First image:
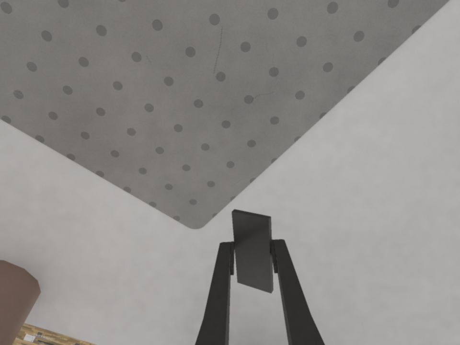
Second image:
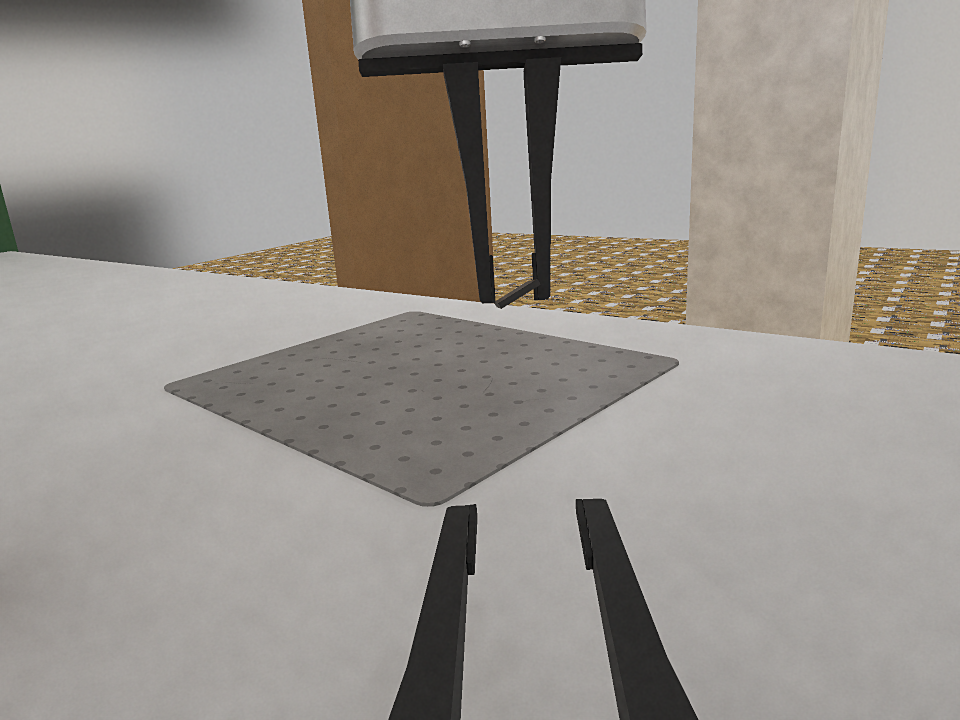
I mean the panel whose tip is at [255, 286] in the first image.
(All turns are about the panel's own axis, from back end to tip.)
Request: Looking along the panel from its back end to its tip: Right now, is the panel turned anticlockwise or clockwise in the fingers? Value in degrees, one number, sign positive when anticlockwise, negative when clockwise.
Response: -28
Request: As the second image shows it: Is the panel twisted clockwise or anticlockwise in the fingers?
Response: anticlockwise
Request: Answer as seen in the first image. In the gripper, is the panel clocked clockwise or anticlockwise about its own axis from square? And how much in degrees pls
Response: clockwise, 28°
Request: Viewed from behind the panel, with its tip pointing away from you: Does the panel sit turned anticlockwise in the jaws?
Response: no
